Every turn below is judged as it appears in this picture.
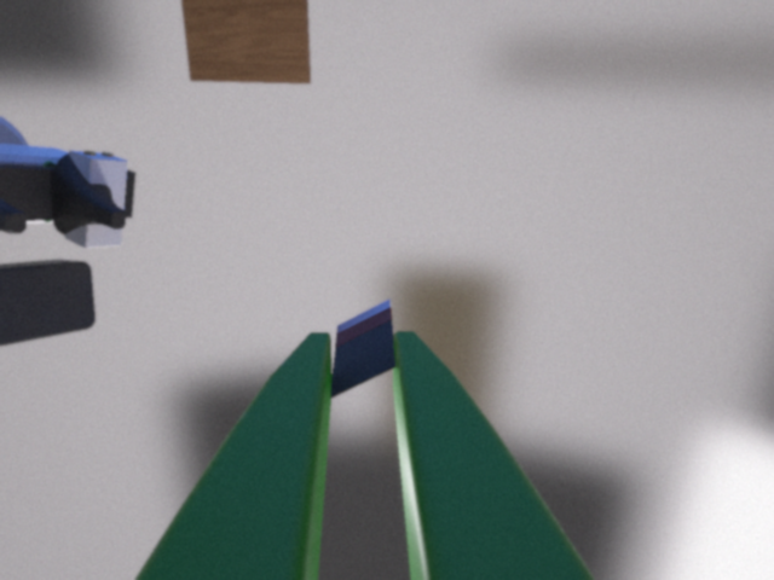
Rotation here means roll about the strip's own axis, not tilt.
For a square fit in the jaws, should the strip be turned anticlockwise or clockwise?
Clockwise
